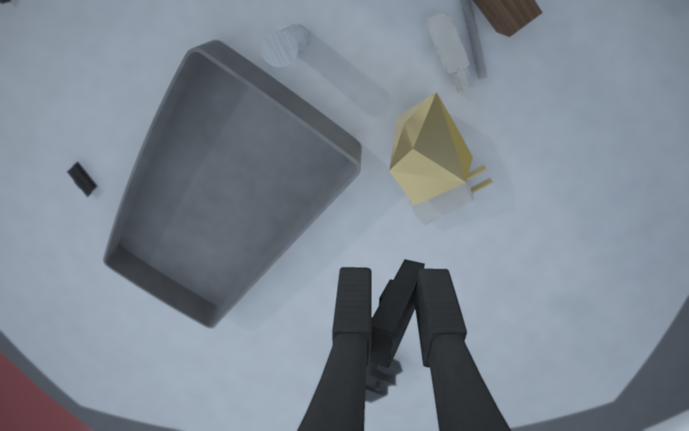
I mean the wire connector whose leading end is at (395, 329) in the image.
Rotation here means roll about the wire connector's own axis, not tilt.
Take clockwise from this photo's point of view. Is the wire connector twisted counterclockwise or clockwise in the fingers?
clockwise
